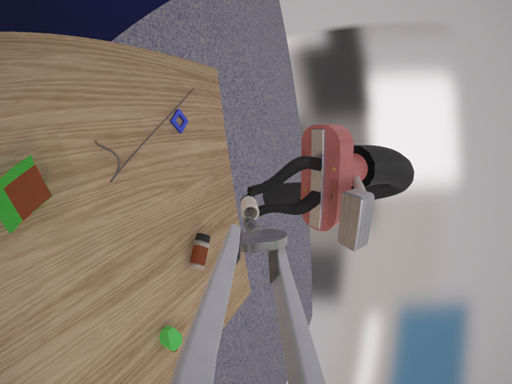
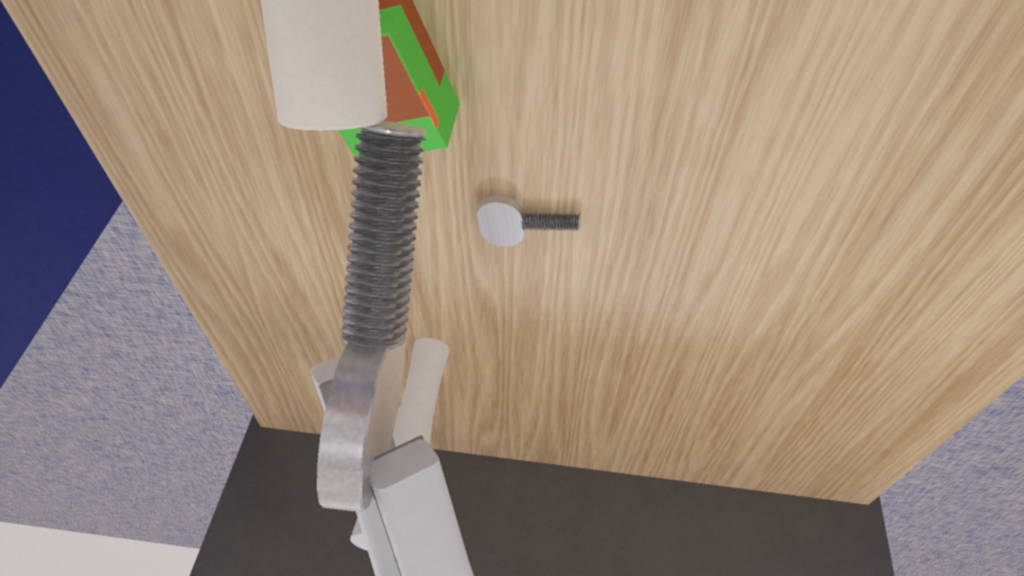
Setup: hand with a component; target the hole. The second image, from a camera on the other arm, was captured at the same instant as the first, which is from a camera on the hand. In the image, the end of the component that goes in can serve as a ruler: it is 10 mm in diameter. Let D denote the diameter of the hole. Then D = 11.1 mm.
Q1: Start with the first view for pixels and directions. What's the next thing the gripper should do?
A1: Tilt the component's back end 7° left and 8° to the far side, pivoting on its tip. Shift the component 2.6 mm right and 7.2 mm to the near side. Then slide it straight in.
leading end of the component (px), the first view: (248, 222)
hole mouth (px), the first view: (250, 213)
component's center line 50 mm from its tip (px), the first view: (262, 243)
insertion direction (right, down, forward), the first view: [-0.09, -0.29, 0.95]
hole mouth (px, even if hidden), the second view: (333, 120)
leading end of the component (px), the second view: (391, 125)
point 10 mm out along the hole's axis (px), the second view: (341, 191)
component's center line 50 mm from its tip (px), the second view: (364, 441)
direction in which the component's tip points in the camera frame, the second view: [0.14, -0.94, -0.30]
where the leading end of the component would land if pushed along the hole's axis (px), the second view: (391, 118)
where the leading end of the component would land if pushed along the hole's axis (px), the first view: (248, 221)
